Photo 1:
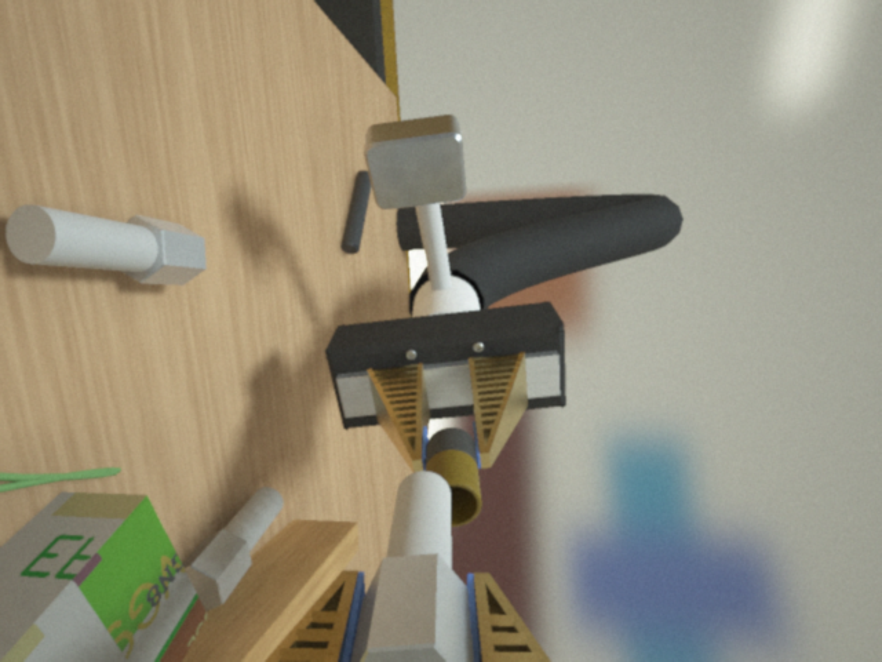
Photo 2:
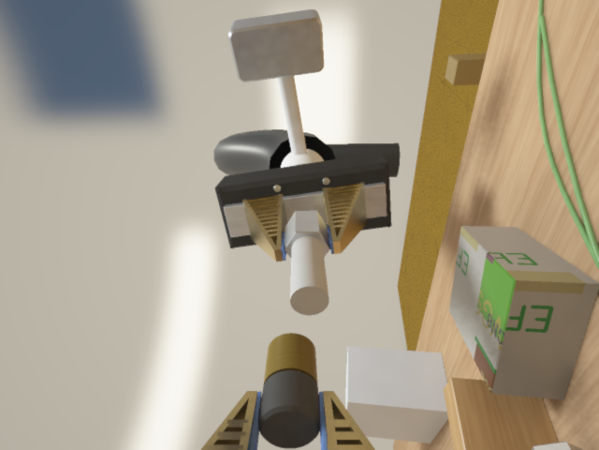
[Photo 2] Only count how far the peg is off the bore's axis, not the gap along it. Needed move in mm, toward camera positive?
-16.4 mm

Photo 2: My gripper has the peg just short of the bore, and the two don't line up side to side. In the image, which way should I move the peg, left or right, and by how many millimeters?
Left, 7.8 mm

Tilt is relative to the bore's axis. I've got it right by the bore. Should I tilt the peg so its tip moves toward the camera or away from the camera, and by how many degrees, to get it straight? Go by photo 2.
Tip toward the camera, 8°
